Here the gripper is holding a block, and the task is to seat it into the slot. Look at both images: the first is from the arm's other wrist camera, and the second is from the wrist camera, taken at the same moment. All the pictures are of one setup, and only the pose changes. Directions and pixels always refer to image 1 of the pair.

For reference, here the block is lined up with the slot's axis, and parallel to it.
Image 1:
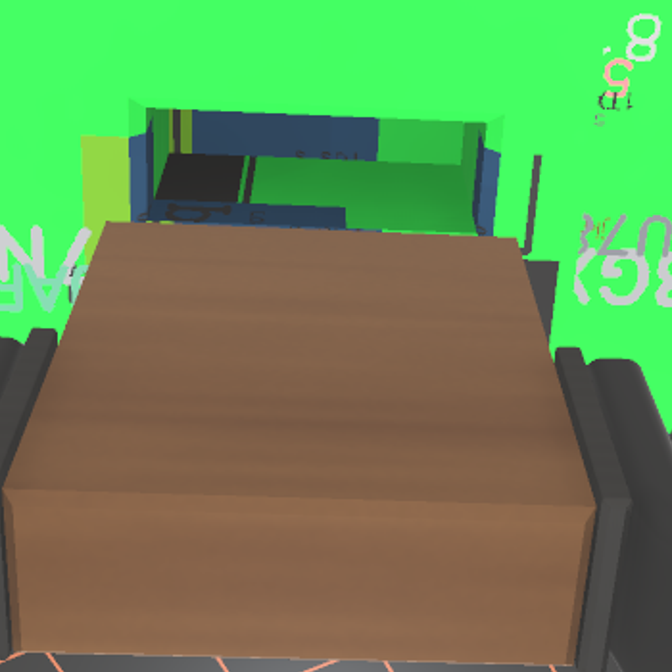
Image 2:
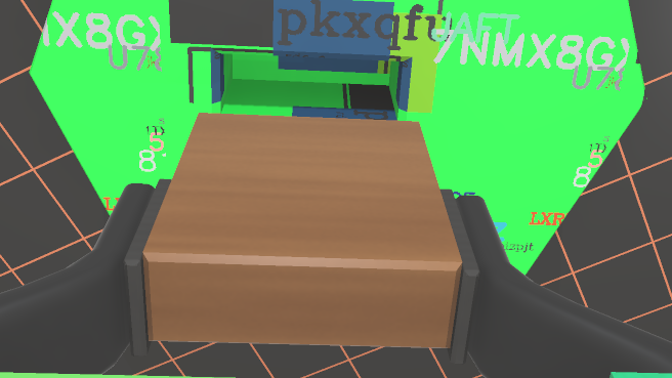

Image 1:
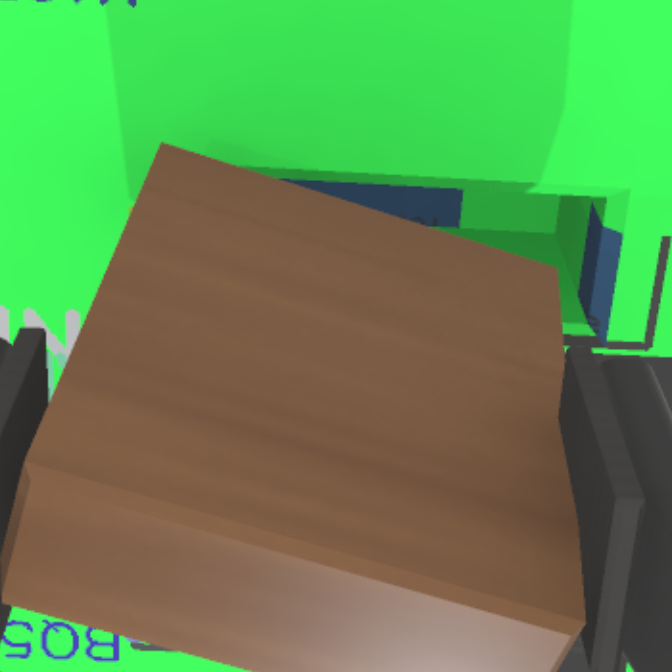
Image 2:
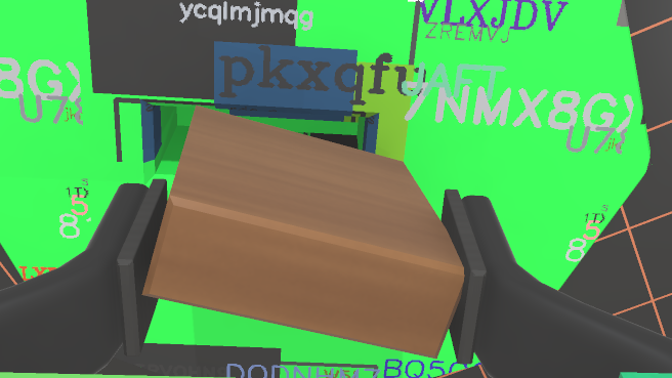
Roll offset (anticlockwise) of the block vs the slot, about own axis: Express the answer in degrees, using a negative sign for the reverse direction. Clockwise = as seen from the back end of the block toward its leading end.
-14
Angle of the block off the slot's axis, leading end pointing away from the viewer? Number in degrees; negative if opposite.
-8
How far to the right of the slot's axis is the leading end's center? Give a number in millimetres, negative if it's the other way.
-6
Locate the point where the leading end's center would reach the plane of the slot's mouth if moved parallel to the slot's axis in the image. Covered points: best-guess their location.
[341, 242]

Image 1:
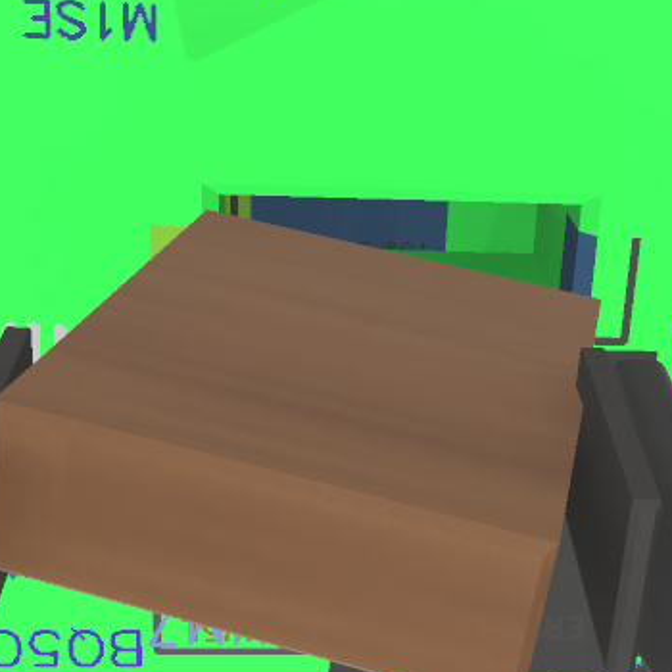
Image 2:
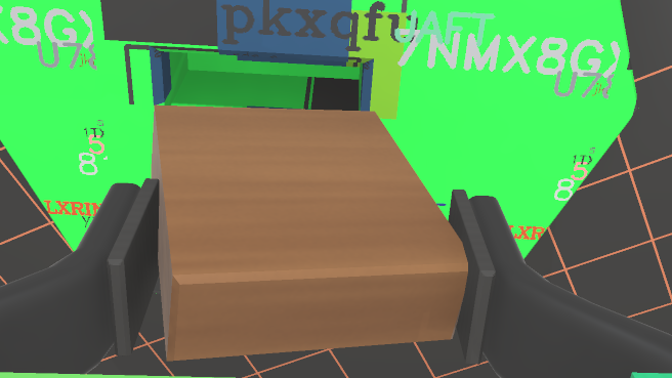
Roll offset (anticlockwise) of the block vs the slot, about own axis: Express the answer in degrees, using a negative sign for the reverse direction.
-6
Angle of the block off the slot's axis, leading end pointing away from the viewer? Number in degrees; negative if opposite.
4
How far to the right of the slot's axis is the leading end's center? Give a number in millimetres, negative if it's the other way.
-2
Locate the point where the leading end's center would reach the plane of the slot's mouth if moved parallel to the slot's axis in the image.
[378, 256]
